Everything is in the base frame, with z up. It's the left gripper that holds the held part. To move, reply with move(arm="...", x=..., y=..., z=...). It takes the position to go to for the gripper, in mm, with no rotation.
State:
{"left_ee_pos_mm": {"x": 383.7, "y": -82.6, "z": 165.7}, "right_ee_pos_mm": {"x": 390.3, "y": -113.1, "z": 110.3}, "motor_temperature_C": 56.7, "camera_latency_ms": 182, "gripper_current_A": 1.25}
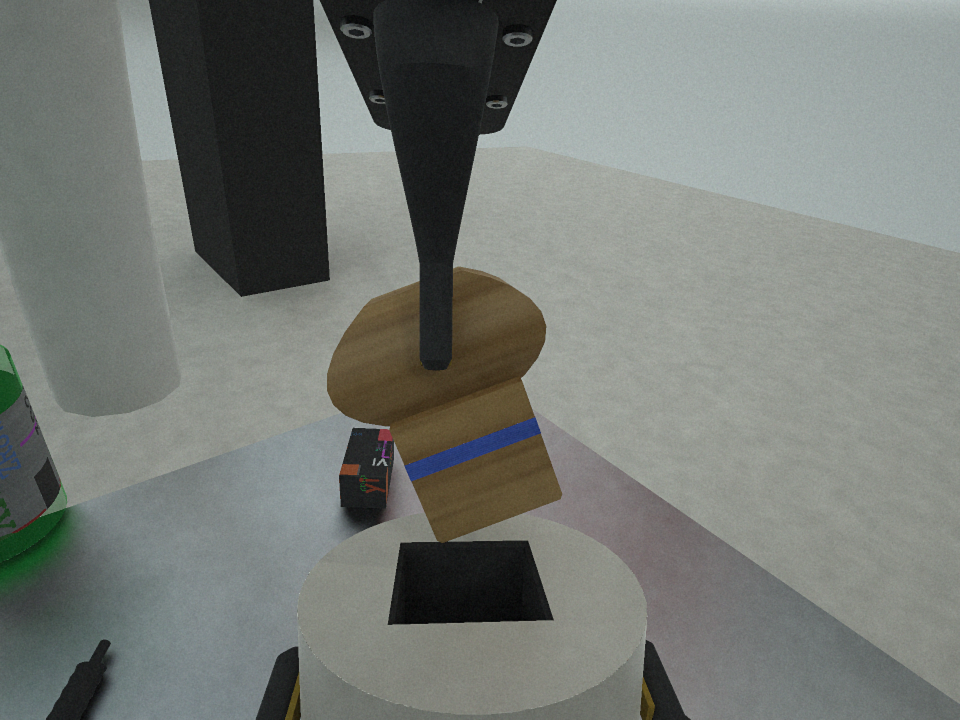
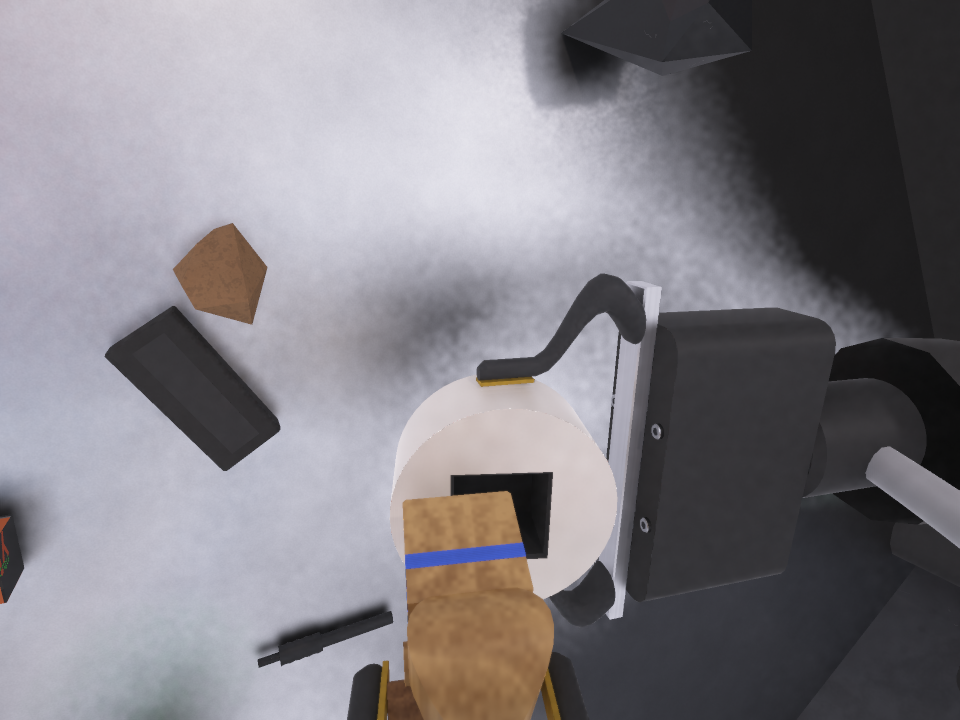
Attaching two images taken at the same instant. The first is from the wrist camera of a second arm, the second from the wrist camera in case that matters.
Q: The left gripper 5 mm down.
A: move(arm="left", x=383.7, y=-82.6, z=160.7)
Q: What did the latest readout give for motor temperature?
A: 56.7 C
